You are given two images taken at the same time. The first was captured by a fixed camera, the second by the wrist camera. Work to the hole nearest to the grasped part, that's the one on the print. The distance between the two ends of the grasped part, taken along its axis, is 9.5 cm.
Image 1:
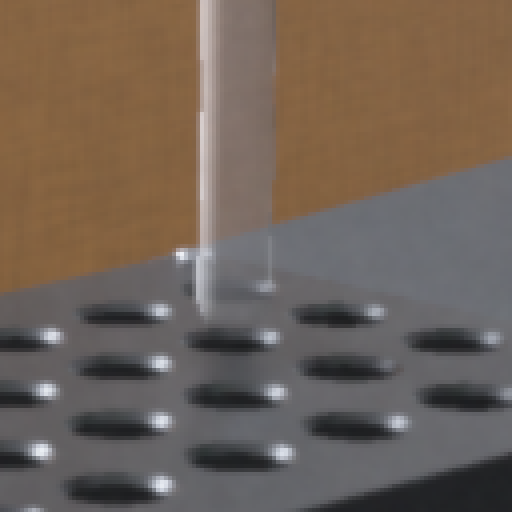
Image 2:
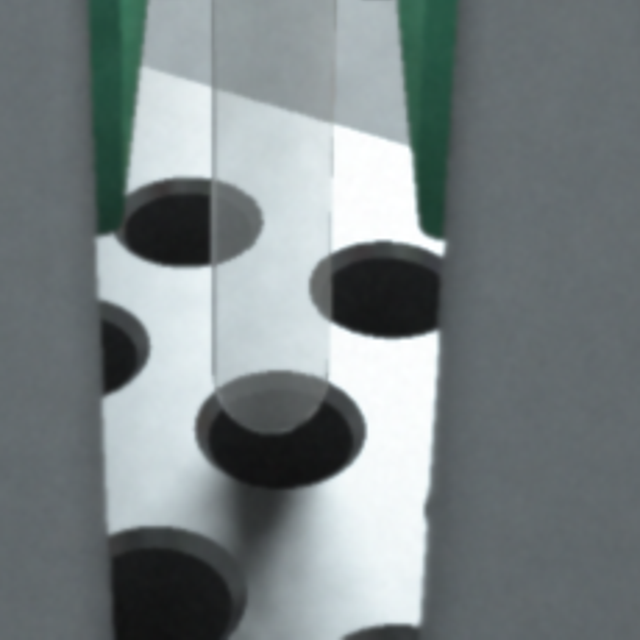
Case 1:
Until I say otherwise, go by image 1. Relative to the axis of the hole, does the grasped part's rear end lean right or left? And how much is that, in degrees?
0 degrees

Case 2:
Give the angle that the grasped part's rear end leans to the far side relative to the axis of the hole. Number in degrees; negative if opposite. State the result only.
0

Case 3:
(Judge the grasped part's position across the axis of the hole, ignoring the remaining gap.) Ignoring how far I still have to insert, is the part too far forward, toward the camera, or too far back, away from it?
It's too far forward.

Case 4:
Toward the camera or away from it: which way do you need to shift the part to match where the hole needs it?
Away

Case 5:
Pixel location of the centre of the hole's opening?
[233, 340]

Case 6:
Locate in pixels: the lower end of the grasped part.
[233, 332]

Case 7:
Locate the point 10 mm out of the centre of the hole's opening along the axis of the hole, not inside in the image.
[234, 255]

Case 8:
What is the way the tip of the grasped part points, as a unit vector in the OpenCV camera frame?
[0.02, 0.95, 0.31]

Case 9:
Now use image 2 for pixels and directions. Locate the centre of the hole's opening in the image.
[280, 427]

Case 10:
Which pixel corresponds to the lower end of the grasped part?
[270, 417]

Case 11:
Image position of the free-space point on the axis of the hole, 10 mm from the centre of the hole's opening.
[282, 311]

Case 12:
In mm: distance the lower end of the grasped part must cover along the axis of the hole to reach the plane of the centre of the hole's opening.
1.2 mm

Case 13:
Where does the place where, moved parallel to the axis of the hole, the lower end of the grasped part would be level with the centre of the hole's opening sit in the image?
[270, 430]

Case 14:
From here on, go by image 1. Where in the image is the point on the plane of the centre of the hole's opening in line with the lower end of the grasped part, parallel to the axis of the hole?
[233, 342]

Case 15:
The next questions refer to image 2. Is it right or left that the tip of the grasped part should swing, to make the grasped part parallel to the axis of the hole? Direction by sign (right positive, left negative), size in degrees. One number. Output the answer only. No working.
0
